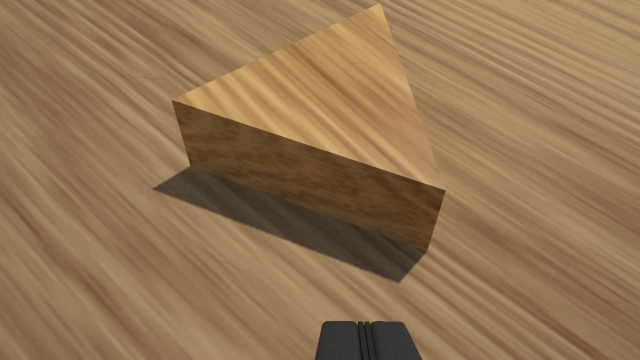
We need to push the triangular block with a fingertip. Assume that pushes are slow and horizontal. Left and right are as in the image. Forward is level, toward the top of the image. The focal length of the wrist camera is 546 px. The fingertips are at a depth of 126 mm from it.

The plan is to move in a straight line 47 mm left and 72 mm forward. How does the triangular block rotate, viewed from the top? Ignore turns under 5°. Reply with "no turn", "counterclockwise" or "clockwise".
clockwise

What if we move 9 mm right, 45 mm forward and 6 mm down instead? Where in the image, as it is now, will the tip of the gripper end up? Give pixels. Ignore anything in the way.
[385, 209]
